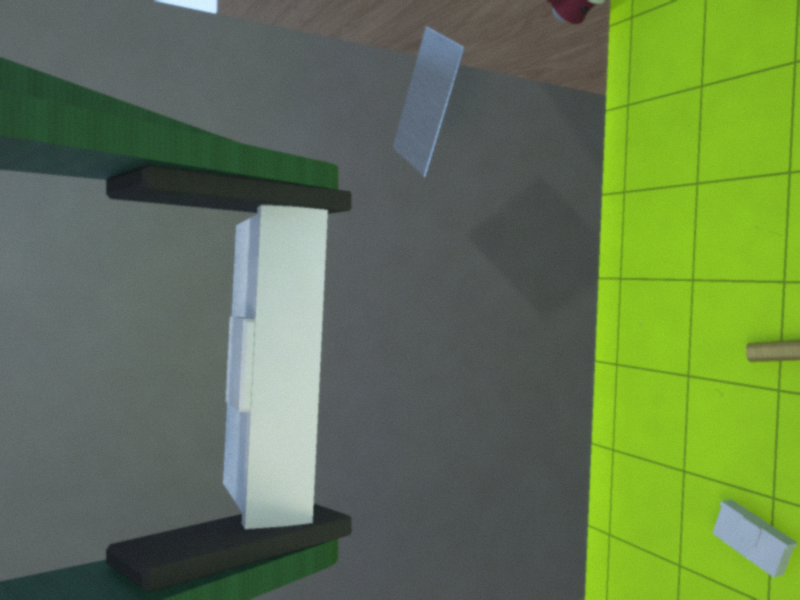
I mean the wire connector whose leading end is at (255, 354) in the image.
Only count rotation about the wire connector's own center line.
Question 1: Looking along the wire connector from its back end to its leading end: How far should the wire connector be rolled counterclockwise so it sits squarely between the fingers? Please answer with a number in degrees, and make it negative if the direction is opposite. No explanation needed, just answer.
3
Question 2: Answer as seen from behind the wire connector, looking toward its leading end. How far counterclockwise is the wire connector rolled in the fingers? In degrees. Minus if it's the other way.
-3
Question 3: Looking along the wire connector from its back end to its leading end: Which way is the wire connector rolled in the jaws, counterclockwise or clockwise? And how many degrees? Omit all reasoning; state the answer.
Clockwise, 3°
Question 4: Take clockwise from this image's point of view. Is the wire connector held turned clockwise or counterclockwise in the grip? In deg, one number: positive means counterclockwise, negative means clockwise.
-3
